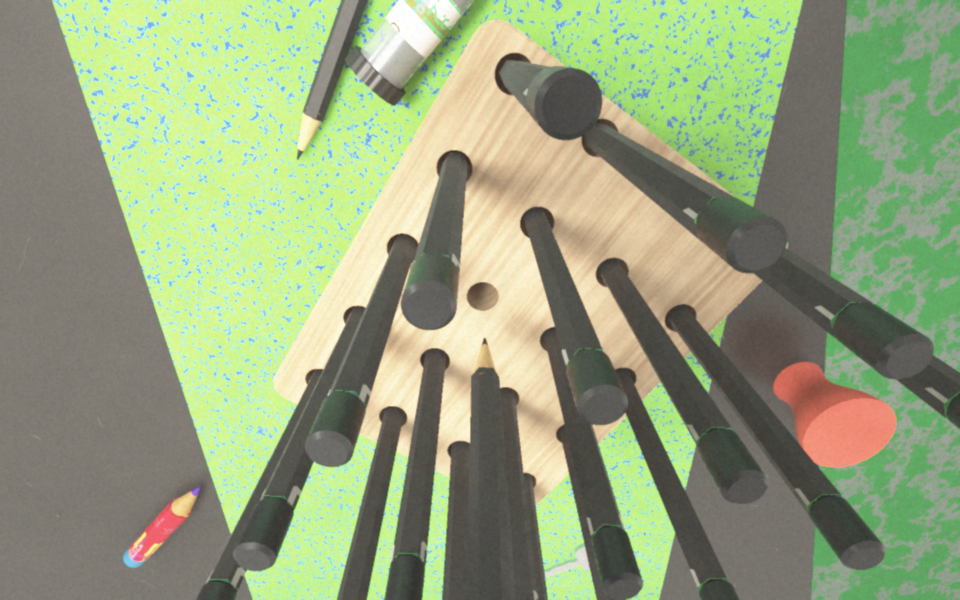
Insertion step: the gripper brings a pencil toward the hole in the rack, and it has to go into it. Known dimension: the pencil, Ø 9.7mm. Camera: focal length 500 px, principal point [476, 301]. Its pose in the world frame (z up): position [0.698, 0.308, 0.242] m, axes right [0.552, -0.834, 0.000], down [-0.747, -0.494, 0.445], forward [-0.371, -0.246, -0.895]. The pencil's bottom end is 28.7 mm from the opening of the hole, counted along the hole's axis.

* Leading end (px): [484, 338]
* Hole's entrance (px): [482, 296]
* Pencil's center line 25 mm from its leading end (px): [485, 384]
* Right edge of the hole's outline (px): [498, 296]
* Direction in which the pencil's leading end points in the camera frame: [0.00, -0.55, 0.84]
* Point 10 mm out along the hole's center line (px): [482, 307]
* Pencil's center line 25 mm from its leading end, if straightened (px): [485, 377]
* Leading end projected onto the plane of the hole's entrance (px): [483, 303]

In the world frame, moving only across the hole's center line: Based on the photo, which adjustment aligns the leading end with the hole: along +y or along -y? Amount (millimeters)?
2.3 mm +y

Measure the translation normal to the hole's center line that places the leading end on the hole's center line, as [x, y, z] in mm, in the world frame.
[2.7, 2.3, 0.0]

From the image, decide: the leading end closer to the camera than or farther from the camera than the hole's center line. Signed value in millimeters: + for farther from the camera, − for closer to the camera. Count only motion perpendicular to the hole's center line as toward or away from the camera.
3.5

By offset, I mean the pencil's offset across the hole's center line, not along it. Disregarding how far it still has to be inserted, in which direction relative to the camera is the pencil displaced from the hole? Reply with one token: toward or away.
away

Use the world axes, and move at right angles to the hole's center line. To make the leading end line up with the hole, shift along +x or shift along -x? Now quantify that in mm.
2.7 mm +x

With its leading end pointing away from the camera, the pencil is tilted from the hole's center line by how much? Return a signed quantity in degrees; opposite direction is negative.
-7

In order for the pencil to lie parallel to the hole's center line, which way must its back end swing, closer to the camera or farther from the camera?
Closer

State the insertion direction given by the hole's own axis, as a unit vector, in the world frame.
[0.00, 0.00, -1.00]

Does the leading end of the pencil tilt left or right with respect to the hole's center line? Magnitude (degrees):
0 deg
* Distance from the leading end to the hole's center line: 3.5 mm
